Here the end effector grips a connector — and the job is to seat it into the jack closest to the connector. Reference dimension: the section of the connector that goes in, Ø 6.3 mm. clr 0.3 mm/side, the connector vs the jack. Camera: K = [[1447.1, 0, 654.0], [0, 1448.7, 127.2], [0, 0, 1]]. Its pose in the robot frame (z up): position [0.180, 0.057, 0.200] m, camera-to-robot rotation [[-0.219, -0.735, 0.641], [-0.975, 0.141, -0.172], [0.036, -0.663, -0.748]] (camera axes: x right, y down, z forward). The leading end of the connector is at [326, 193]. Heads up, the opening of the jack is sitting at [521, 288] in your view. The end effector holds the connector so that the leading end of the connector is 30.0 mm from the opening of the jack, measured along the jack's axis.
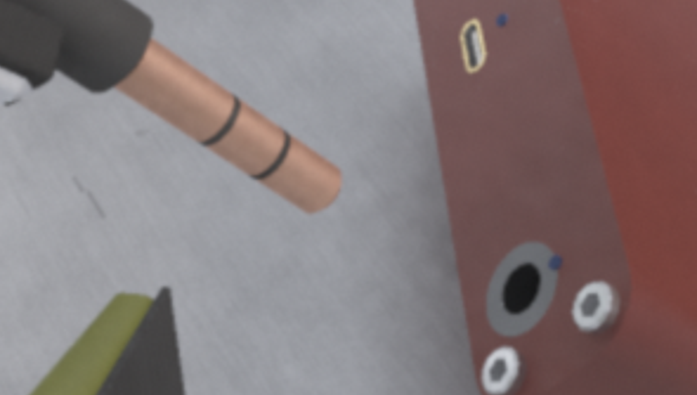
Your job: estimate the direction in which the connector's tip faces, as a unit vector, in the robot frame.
[-0.06, -0.58, -0.81]

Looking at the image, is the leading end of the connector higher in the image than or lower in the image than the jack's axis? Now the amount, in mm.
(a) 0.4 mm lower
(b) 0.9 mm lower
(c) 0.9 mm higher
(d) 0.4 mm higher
c

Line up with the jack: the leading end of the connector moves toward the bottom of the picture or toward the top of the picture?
down

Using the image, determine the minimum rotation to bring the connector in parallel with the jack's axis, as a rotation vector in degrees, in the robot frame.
[-8, -3, 2]

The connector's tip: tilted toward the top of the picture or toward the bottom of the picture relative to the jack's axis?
down

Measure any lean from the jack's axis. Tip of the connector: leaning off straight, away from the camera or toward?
Away

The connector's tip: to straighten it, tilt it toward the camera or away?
Toward, by 2°.

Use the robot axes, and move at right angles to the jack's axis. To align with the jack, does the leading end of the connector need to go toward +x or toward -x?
-x

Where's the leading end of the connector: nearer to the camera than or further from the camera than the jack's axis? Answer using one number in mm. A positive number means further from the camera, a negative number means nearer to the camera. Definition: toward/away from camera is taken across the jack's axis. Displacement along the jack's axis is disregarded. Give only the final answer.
3.1

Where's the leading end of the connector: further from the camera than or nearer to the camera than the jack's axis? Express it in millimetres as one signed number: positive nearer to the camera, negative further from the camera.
-3.1
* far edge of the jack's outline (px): [505, 281]
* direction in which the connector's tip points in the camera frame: [0.55, 0.50, 0.67]
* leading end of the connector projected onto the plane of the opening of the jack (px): [510, 276]
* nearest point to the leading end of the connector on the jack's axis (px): [336, 206]
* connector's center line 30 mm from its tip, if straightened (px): [92, 87]
